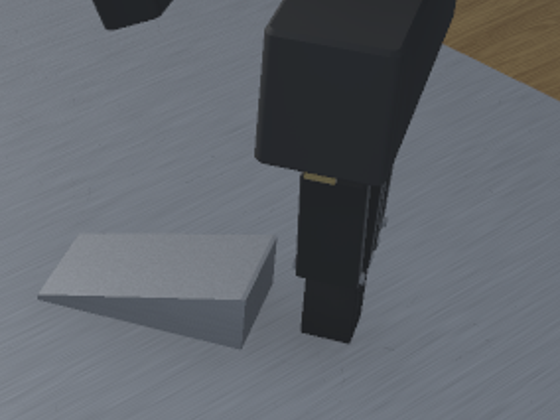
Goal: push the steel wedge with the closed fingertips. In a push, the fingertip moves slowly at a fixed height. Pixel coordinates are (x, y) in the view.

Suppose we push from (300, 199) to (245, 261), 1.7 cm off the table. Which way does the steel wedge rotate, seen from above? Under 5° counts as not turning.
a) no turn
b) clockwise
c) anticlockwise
b
